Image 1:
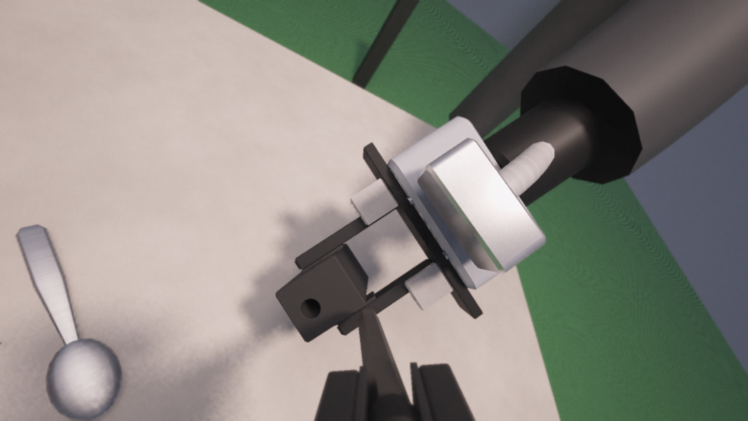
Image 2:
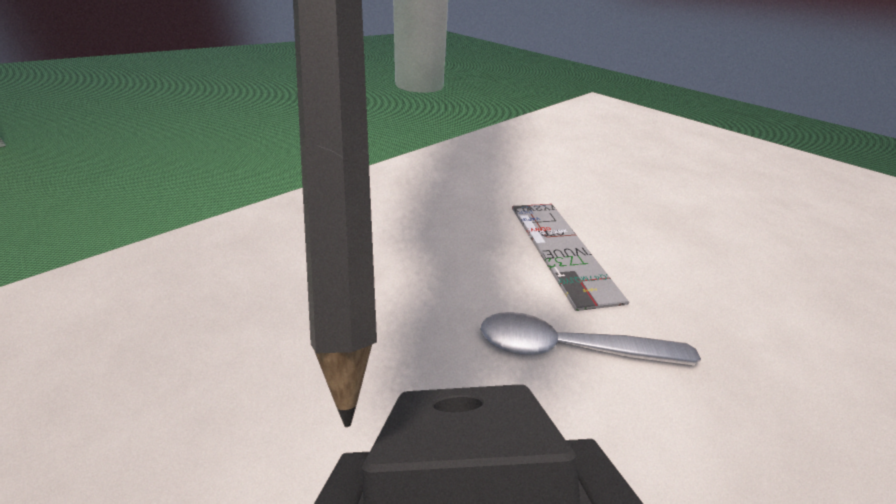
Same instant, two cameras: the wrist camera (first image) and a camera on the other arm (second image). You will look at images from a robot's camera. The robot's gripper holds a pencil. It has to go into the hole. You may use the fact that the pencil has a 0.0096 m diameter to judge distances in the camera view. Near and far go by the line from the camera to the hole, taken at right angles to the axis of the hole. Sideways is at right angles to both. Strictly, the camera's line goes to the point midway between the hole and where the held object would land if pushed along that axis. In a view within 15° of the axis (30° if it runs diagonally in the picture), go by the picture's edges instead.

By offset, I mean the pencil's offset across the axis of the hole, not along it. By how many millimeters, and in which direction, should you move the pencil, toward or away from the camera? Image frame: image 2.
21.8 mm away from the camera

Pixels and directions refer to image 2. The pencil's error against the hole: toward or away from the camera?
Toward

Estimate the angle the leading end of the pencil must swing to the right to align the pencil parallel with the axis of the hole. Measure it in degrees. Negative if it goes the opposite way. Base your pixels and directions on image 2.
+0.7

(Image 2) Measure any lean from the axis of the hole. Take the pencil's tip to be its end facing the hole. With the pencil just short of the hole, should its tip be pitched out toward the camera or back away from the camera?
Out toward the camera

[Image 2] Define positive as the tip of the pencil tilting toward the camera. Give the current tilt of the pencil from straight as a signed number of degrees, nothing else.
-7.6
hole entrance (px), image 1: [310, 308]
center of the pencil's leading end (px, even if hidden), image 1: [366, 312]
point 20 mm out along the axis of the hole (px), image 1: [300, 323]
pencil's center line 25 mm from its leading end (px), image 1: [370, 327]
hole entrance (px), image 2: [458, 403]
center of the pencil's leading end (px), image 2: [347, 425]
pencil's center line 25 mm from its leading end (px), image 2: [339, 252]
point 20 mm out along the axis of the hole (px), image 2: [451, 306]
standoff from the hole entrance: 5.4 mm
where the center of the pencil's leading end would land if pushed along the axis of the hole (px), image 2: [349, 464]
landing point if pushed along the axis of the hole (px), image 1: [366, 308]

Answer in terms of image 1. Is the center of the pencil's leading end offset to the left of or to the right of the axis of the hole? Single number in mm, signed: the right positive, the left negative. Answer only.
+26.9

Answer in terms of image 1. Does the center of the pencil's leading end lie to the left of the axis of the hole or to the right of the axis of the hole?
right

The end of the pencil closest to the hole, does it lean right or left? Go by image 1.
It leans left.

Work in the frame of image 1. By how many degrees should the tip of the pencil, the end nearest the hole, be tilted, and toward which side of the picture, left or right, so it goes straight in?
2.9° to the right
